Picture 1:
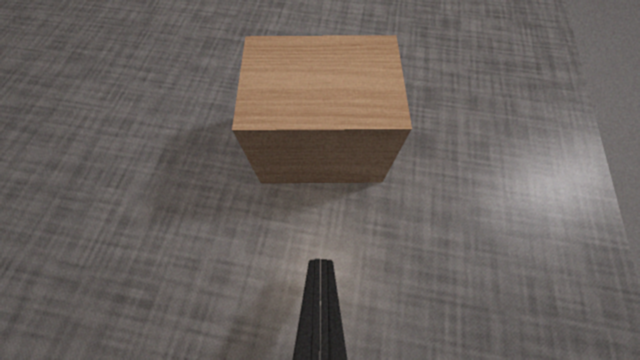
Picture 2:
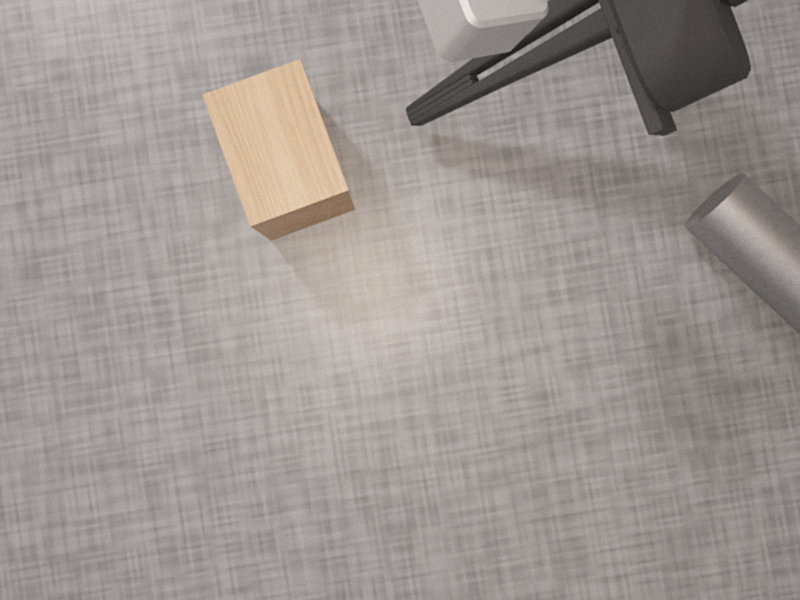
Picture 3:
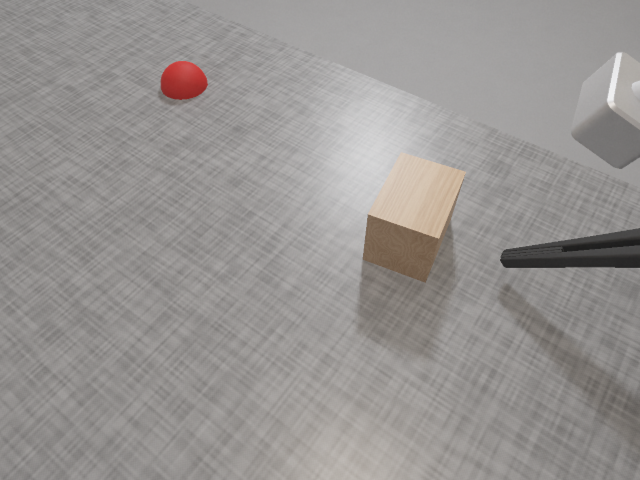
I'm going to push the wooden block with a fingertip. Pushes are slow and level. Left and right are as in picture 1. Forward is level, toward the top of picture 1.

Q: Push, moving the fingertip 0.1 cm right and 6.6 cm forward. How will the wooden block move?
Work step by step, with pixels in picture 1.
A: The push goes from (320, 265) to (321, 130).
In picture 1, it goes mostly up.
The center of mass is at (321, 117). Projected to the push's height, it's at (321, 129).
The push's line passes through the center of mass.
Pushing up, through the center of mass, slides it with almost no turn.
Answer: It slides along with almost no turn.

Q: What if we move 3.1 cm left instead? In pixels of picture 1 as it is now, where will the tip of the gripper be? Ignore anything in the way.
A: (245, 265)
